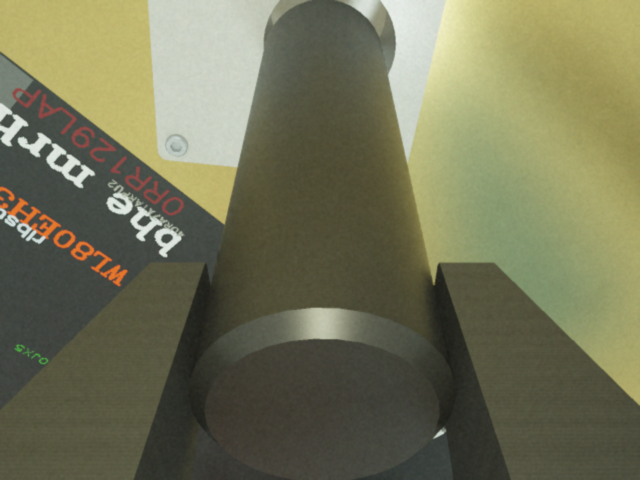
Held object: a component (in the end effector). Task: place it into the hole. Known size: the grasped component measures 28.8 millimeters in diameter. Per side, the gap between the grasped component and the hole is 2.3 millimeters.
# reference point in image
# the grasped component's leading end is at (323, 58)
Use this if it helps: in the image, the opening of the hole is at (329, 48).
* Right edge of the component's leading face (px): (374, 57)
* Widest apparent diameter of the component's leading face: 102 px
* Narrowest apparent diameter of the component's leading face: 100 px
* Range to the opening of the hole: 15.7 cm
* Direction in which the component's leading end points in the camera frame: [0.00, -0.63, 0.78]
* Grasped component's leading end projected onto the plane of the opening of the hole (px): (323, 49)
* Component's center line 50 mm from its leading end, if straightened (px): (323, 162)
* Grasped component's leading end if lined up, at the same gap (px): (329, 57)
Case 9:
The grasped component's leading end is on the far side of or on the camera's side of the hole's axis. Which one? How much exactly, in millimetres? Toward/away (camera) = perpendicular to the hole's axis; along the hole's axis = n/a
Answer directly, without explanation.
0 mm
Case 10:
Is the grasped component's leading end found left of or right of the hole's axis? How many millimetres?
Left, 2 mm
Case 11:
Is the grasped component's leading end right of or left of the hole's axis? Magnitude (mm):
Left, 2 mm
